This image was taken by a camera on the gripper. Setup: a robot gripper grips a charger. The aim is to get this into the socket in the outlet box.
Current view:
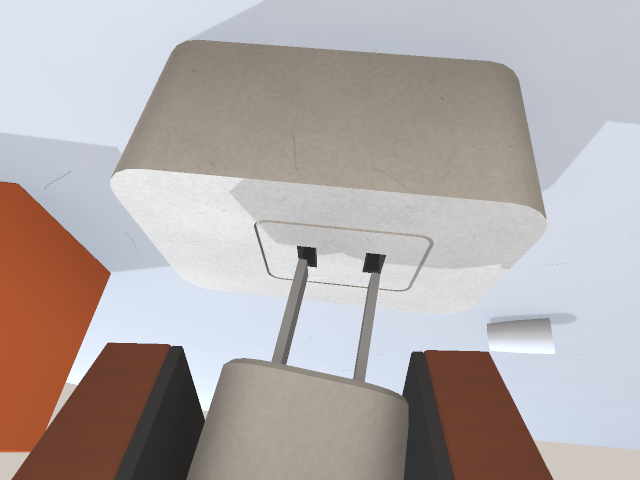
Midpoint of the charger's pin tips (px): (338, 272)
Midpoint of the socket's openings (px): (340, 260)
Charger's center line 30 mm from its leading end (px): (299, 462)
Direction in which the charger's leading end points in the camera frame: [0.20, -0.85, 0.48]
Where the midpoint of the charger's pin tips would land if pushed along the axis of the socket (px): (340, 252)
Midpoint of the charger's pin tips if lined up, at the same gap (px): (338, 280)
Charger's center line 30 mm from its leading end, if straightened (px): (318, 466)
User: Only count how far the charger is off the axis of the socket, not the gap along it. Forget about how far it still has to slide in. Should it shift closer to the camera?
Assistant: No
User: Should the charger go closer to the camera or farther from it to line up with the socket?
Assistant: Farther
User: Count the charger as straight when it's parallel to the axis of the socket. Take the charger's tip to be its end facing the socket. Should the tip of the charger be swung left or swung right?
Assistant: It should be swung left.
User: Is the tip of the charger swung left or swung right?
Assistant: It's swung right.
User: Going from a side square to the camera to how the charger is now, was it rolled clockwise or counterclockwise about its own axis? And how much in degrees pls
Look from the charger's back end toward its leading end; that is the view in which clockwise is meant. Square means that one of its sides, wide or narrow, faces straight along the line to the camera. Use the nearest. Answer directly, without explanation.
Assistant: Counterclockwise, 3 degrees
